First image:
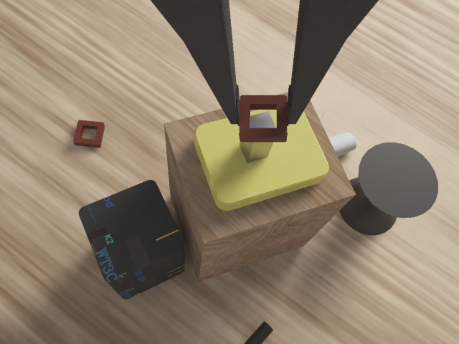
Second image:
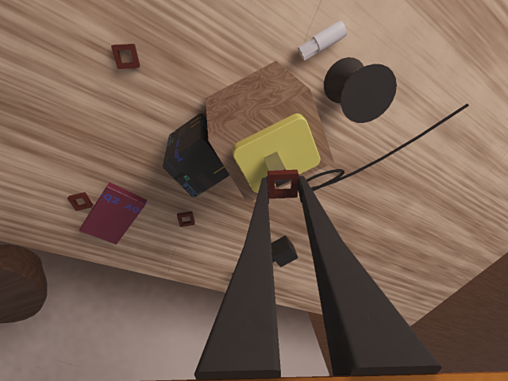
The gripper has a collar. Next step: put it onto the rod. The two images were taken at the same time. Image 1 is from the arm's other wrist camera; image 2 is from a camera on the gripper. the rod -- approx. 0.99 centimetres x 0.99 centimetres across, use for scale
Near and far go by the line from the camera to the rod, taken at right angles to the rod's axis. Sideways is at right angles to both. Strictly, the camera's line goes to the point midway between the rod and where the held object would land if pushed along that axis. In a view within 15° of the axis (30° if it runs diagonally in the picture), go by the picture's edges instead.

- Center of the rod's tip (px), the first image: (261, 124)
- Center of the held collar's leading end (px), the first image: (263, 121)
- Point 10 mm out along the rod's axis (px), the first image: (266, 111)
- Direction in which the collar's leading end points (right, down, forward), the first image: [0.06, 0.35, 0.93]
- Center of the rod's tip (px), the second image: (281, 178)
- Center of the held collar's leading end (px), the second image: (282, 182)
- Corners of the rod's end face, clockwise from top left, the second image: (270, 175), (285, 168), (291, 180), (276, 187)
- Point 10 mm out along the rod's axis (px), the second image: (285, 186)
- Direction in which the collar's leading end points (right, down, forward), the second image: [-0.01, -0.61, 0.79]
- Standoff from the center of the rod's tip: 3 mm
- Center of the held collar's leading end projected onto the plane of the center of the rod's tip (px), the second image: (281, 179)
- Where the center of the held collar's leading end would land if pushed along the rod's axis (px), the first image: (261, 125)
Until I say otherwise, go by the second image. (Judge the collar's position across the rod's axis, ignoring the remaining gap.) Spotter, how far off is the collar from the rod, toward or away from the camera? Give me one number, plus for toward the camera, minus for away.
-1 mm
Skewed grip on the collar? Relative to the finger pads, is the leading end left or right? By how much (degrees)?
Unclear from this view: somewhere between 17.0° left and 14.0° right. A closer look or another angle would help.
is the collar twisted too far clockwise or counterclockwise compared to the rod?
clockwise
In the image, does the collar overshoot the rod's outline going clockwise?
Yes.
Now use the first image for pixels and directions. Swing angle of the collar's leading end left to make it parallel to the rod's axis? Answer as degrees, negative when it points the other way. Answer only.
7.9
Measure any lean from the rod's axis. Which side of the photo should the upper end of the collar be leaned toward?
The right.
